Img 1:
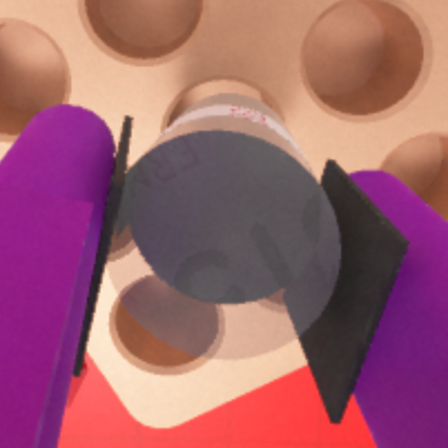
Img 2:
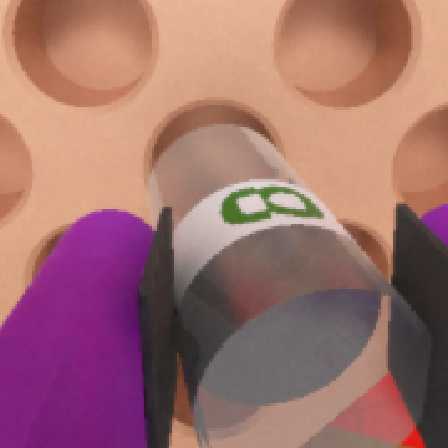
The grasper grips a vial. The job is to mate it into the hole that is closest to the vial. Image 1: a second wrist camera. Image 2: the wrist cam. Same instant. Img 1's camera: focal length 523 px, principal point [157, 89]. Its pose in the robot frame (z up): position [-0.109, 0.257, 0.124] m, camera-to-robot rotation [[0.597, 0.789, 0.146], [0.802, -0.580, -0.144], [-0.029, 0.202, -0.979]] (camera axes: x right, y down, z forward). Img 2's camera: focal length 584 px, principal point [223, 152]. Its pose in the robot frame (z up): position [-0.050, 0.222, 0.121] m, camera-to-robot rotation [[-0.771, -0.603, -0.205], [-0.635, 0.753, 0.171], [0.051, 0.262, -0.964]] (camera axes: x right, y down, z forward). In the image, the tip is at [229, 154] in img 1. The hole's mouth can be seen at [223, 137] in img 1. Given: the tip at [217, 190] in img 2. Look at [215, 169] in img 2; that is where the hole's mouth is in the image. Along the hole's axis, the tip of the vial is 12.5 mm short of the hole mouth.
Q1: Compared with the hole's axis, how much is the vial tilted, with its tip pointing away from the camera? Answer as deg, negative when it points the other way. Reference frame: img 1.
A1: 9
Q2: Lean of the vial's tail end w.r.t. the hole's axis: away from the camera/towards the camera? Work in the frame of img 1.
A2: Towards
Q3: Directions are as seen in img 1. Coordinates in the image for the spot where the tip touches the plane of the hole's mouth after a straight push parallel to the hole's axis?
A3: [223, 136]
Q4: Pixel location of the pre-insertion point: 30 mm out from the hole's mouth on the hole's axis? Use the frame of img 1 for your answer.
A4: [239, 188]
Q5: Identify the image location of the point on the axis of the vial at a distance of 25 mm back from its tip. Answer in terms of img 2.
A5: [253, 263]
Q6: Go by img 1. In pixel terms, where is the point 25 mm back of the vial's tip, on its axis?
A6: [225, 185]
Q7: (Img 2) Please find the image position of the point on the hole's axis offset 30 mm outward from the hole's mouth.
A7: [222, 227]
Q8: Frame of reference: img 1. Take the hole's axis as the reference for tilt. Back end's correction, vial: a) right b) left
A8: a
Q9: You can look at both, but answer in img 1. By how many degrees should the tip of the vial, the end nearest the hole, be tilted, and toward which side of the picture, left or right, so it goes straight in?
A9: 5° to the left
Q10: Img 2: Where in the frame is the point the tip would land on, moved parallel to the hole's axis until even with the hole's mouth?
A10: [215, 169]
